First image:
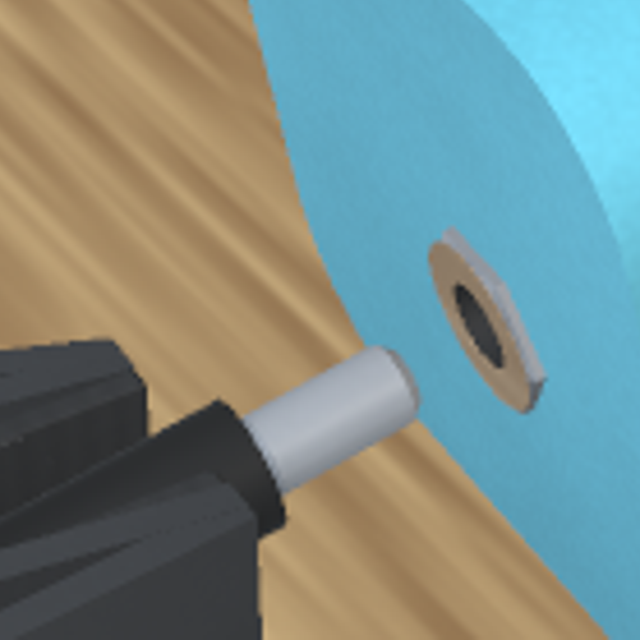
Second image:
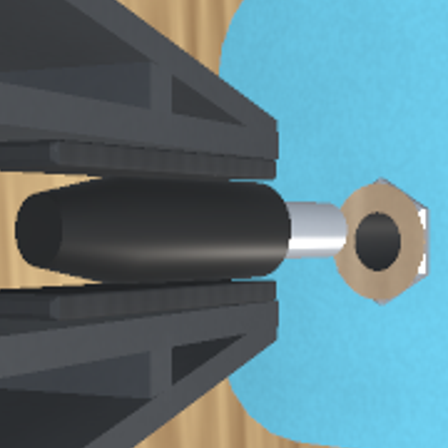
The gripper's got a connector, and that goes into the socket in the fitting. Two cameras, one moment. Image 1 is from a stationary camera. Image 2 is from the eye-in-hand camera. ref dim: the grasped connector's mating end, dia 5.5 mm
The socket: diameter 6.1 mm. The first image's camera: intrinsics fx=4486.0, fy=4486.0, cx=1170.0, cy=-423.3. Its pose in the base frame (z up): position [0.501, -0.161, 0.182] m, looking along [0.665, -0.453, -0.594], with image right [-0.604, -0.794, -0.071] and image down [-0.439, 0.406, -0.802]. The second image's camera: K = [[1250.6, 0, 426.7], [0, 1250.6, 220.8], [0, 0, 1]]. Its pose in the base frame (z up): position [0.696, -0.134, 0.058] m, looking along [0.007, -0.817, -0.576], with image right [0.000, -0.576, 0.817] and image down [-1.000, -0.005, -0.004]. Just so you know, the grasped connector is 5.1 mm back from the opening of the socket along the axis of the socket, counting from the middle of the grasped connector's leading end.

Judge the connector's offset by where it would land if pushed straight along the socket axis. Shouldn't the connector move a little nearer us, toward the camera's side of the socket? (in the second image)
Yes

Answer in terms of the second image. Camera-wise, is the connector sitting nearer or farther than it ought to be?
farther
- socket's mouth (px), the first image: (479, 326)
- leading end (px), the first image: (405, 376)
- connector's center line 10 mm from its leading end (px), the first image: (264, 455)
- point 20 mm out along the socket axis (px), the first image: (195, 483)
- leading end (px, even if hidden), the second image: (330, 230)
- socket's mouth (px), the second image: (377, 241)
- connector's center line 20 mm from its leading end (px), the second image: (184, 230)
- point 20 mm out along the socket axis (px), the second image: (241, 243)
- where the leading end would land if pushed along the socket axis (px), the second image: (362, 229)
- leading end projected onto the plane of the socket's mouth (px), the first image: (474, 337)
